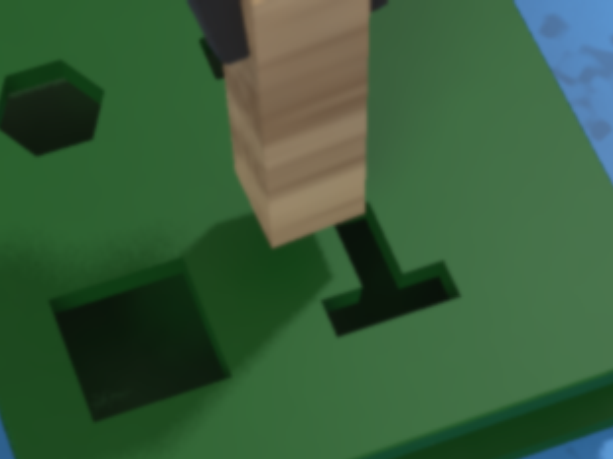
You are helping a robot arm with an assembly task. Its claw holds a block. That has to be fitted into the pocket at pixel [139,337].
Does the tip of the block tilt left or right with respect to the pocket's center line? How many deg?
5.1 degrees right

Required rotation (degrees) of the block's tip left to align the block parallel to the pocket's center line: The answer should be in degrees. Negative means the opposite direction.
5.1

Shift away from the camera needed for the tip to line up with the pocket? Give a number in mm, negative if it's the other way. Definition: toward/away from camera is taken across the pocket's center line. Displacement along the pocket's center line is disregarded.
-20.3

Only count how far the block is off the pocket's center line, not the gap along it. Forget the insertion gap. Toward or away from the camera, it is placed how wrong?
Too far away from the camera

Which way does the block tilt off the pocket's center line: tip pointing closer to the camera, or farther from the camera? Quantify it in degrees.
1.2 degrees closer

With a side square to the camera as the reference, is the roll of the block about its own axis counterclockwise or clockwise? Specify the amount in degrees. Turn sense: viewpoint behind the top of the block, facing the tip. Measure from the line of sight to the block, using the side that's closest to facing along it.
20.3 degrees counterclockwise

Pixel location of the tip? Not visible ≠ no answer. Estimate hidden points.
[299, 194]

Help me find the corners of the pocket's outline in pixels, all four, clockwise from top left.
[47, 299], [182, 256], [232, 377], [93, 423]

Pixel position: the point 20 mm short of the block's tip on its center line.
[295, 113]

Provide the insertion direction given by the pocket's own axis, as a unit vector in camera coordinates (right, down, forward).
[0.00, 0.37, 0.93]

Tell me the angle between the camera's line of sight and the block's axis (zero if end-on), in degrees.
33.3

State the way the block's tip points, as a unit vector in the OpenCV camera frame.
[0.09, 0.39, 0.92]

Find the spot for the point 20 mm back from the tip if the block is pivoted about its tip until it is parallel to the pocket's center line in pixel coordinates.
[308, 116]

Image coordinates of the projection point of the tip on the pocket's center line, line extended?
[137, 312]

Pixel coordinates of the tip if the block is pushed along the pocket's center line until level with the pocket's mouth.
[295, 223]
